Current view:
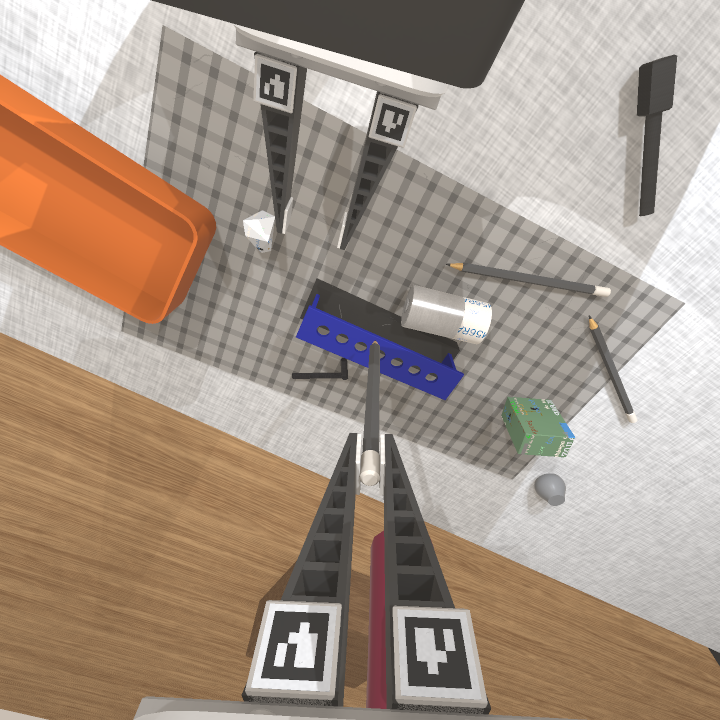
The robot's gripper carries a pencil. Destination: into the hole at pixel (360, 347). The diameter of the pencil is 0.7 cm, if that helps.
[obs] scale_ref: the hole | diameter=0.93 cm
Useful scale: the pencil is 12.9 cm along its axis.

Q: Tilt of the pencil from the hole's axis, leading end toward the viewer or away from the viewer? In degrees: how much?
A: Away, 6°
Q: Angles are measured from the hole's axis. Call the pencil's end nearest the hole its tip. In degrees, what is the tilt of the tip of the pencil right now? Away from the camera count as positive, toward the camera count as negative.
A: +6°
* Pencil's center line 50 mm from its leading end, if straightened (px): [374, 384]
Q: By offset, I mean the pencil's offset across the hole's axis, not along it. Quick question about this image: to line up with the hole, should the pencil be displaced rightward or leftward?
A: It should be displaced leftward.
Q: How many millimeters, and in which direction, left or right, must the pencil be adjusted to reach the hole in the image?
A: 9.7 mm, left
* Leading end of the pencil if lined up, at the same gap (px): [359, 361]
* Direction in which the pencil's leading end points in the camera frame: [0.05, -0.42, 0.91]
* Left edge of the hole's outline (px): [354, 347]
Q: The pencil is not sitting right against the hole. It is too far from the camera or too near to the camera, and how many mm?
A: Too near to the camera, by 16.6 mm.
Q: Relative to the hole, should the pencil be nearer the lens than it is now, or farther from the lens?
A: Farther
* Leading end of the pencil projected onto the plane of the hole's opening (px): [375, 327]
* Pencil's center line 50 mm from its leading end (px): [373, 375]
